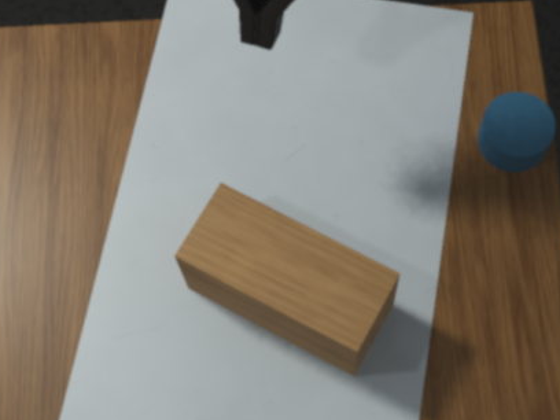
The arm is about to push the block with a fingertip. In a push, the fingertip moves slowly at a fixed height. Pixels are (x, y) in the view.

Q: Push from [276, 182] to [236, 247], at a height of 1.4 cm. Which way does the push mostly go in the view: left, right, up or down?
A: down

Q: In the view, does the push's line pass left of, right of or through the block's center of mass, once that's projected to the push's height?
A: Left of it

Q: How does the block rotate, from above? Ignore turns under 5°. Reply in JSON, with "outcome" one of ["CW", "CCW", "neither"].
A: {"outcome": "CCW"}
